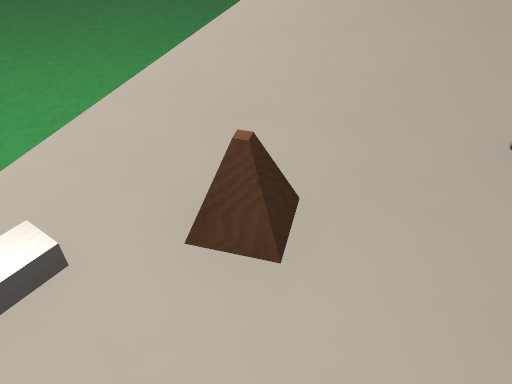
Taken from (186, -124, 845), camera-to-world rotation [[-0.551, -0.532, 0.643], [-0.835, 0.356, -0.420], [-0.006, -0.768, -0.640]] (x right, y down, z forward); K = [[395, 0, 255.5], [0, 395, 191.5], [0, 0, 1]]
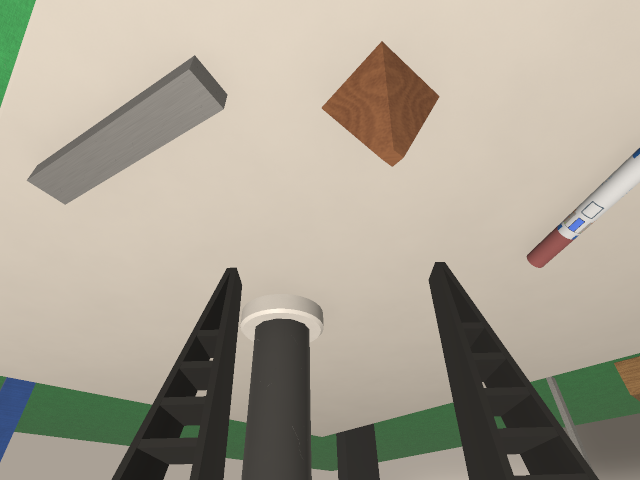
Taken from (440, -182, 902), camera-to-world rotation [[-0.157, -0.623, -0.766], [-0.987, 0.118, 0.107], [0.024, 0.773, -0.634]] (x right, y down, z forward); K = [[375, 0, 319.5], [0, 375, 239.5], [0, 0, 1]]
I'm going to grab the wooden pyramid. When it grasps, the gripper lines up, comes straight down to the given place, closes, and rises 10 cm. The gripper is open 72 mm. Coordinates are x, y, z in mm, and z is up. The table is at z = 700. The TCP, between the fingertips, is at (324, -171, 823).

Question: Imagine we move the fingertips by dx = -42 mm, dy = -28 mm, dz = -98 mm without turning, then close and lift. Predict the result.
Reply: The fingers miss it, and close on air.

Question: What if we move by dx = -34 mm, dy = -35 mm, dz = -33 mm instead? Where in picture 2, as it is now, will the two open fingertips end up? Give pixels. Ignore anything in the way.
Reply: (338, 249) and (485, 245)

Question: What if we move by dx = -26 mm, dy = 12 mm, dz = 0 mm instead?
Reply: (233, 312) and (399, 308)

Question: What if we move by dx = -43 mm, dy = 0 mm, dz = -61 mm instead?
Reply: (276, 228) and (403, 224)

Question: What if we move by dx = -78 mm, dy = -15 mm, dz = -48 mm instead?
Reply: (313, 278) and (431, 275)

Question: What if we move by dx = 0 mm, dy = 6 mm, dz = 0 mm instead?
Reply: (223, 278) and (414, 273)

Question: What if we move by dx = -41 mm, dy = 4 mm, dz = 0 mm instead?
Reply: (260, 326) and (417, 321)

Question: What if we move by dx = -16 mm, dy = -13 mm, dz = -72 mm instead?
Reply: (288, 176) and (425, 172)

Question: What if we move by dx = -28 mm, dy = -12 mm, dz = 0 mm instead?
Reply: (287, 309) and (455, 304)
